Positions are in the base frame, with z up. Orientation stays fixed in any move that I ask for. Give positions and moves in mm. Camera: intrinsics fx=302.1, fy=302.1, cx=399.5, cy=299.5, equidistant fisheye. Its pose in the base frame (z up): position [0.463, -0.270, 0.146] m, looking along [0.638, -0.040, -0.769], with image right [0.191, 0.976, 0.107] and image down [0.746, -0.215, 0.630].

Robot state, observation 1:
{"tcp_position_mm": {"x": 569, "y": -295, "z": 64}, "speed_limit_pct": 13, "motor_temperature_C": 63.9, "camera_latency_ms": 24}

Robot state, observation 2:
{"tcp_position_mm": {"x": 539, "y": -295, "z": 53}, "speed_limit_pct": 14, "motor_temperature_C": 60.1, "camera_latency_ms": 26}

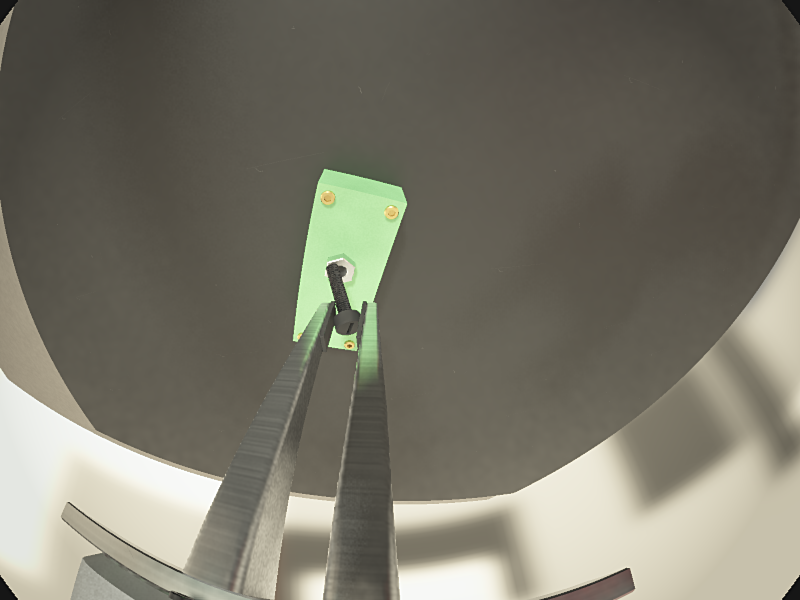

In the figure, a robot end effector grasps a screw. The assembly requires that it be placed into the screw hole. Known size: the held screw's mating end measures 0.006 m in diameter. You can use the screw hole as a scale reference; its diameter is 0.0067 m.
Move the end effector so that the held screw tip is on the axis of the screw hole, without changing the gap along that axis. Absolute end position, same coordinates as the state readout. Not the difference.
{"x": 544, "y": -293, "z": 53}
